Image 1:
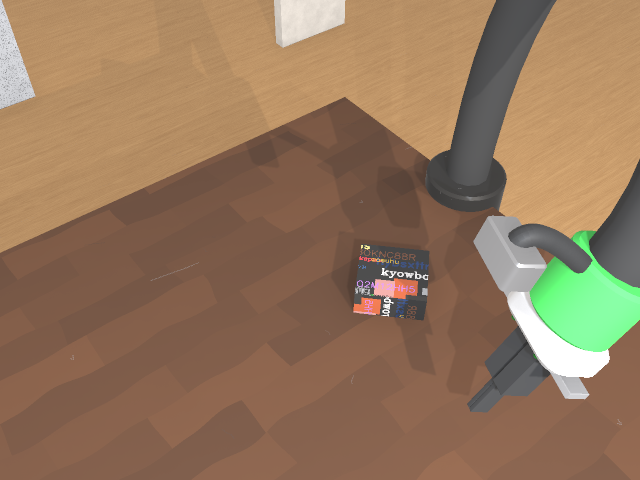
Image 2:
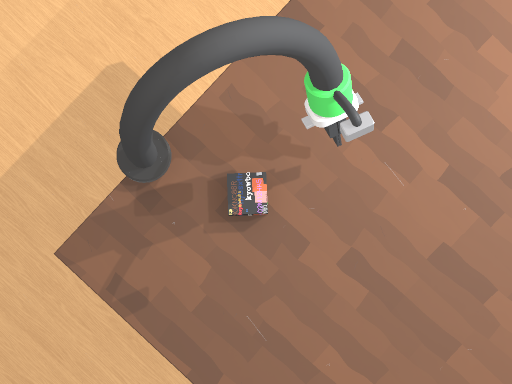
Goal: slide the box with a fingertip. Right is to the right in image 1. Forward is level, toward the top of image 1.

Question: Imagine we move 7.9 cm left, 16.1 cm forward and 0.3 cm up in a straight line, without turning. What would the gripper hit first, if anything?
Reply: Nothing
